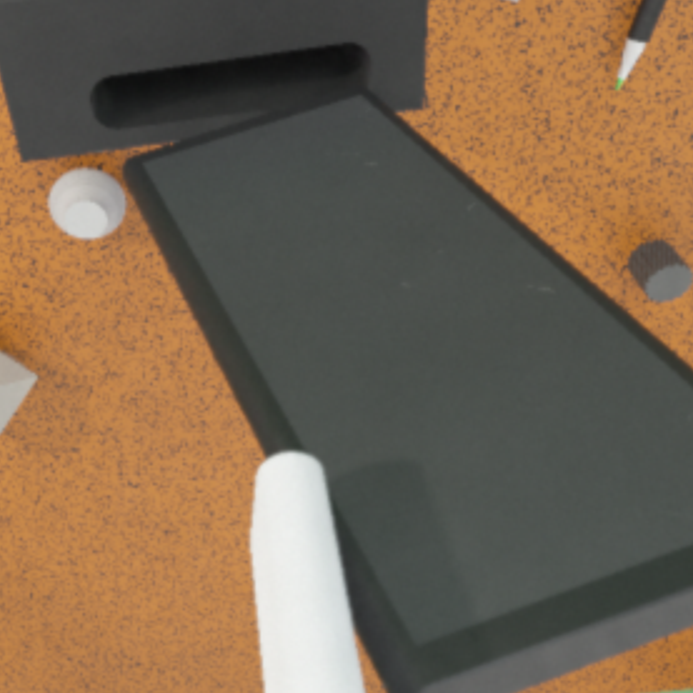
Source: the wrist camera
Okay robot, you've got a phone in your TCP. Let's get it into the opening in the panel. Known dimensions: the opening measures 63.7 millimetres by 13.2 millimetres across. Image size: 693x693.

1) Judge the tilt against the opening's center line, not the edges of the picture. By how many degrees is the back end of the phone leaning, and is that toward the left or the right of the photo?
15°, toward the right.
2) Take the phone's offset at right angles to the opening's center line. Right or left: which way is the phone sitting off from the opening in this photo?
right
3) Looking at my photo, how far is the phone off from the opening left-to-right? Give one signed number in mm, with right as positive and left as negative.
+2.1 mm
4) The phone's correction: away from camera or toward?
Toward the camera.
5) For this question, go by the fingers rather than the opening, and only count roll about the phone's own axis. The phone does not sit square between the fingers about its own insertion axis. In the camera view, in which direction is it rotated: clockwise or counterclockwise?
Counterclockwise
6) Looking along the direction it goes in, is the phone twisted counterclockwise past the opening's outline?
Yes.
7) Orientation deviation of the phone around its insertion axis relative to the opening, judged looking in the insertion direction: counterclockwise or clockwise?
counterclockwise
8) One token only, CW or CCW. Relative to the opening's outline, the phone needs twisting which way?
CW
